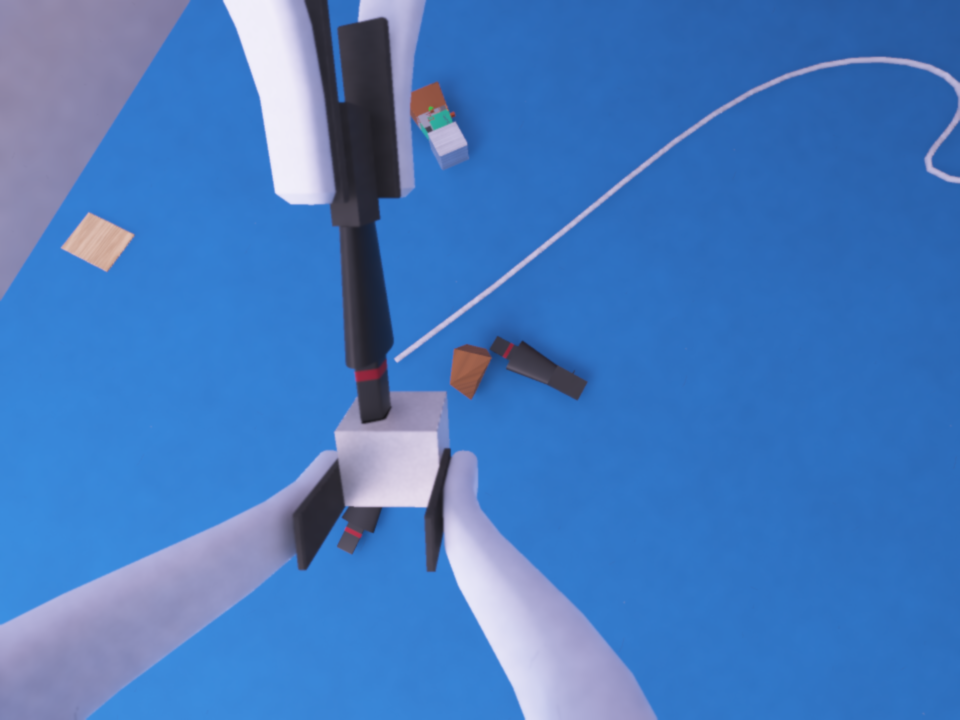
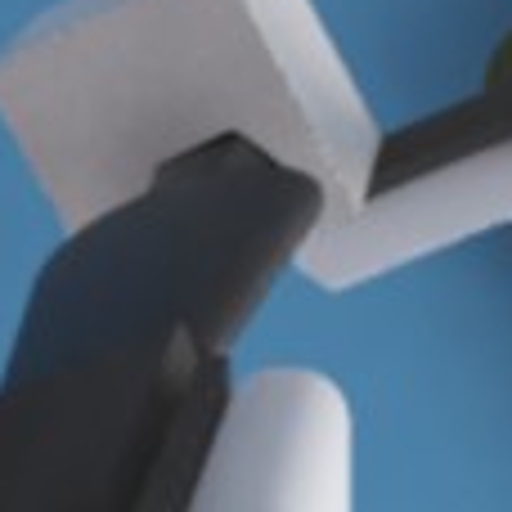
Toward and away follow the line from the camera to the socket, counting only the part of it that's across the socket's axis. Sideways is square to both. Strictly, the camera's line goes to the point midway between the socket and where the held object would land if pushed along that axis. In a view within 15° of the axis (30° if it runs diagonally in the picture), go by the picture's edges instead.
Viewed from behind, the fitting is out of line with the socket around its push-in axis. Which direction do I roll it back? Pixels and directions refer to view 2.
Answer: Counterclockwise
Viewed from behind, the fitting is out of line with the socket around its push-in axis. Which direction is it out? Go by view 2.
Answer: Clockwise
